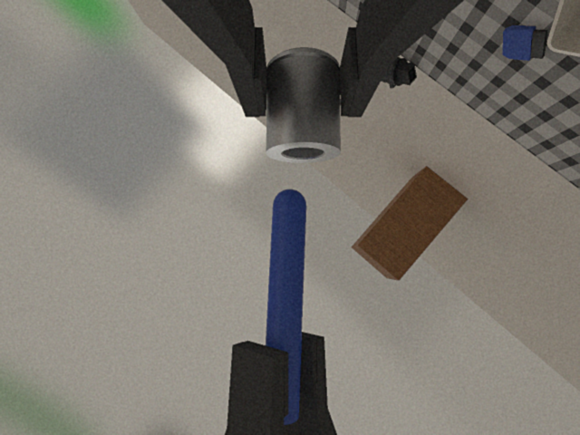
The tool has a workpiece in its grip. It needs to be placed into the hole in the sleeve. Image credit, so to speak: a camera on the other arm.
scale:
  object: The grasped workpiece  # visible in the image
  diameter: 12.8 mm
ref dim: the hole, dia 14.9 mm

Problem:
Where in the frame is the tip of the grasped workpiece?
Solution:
(290, 189)

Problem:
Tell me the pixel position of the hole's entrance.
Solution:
(303, 153)

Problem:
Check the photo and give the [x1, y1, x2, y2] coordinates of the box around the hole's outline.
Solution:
[282, 147, 323, 159]

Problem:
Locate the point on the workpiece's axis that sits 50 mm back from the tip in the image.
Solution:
(284, 326)

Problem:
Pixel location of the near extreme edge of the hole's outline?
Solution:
(303, 147)

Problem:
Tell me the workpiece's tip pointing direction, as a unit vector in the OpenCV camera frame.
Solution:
[0.04, -0.99, 0.13]

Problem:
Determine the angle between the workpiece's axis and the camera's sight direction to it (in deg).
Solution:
77°

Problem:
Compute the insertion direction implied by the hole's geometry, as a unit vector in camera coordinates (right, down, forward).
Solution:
[0.00, -1.00, 0.07]

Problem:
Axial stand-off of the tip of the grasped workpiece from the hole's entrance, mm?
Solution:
11.7 mm

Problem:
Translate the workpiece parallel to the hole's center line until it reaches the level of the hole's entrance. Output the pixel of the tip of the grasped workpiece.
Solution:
(290, 159)

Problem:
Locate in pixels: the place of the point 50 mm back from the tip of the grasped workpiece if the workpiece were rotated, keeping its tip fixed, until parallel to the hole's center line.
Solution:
(290, 324)

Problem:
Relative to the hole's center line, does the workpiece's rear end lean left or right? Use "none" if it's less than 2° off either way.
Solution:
Left

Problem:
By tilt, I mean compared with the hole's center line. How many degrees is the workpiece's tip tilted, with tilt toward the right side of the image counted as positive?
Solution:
2°

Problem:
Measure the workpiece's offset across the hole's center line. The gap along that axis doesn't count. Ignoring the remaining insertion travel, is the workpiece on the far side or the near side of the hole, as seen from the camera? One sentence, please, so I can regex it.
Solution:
It is on the far side.

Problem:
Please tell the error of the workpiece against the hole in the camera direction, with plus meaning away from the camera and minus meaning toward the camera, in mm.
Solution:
+7.5 mm
